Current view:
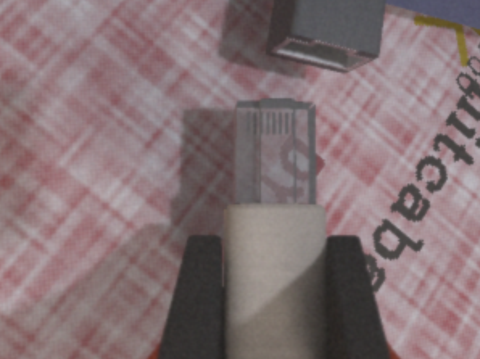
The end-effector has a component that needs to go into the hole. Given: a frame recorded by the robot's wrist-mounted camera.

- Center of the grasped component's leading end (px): (273, 105)
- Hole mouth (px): (320, 55)
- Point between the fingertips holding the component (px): (273, 298)
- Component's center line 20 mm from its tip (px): (273, 241)
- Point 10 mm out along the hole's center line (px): (311, 117)
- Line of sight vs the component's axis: 79°
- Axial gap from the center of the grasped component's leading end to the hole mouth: 0.93 cm
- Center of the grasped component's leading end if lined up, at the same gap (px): (311, 113)
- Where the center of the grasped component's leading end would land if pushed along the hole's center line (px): (282, 46)

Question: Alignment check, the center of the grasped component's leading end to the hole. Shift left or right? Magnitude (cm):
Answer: 0.59 cm right

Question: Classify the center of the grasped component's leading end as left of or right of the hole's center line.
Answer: Left

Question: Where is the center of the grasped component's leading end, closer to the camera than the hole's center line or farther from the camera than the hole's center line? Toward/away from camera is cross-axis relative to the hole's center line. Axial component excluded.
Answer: Closer

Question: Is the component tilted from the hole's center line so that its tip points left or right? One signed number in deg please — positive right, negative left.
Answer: -9

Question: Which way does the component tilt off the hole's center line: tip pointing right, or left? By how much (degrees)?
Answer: 9° left

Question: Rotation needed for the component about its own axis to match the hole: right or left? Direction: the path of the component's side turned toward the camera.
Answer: Right

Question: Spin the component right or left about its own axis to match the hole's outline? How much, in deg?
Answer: 11° right
